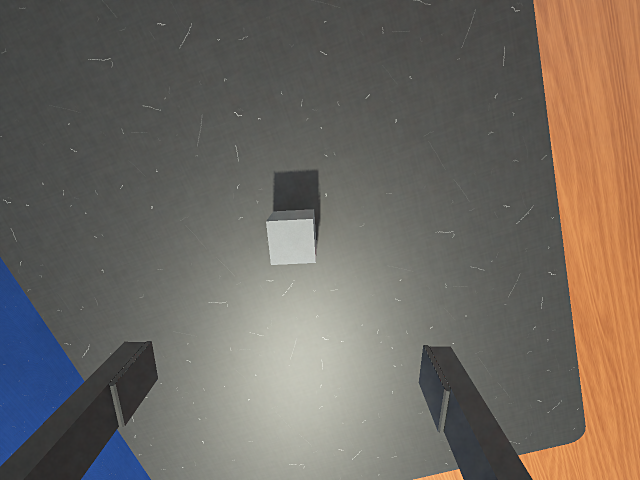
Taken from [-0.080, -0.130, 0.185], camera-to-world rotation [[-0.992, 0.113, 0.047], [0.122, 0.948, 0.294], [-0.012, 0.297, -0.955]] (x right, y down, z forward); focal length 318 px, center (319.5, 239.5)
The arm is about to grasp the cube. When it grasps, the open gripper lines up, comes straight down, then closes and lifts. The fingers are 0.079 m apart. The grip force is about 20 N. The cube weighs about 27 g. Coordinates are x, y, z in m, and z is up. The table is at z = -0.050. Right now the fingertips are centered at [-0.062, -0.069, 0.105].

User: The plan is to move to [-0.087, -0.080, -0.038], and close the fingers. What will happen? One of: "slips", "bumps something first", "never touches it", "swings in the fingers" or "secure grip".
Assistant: bumps something first

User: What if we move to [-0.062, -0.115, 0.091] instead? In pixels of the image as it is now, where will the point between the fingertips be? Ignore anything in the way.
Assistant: [269, 201]

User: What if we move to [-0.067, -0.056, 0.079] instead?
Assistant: [313, 345]

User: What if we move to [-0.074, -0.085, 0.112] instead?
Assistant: [320, 326]

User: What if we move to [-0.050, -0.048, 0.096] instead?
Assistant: [265, 397]
